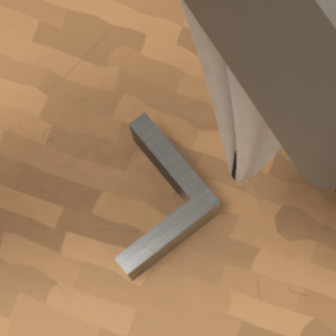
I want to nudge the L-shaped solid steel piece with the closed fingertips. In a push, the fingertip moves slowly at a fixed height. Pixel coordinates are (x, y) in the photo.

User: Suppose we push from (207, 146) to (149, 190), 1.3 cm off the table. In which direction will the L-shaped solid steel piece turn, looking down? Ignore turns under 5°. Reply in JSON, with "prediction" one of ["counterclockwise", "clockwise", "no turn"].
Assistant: {"prediction": "counterclockwise"}
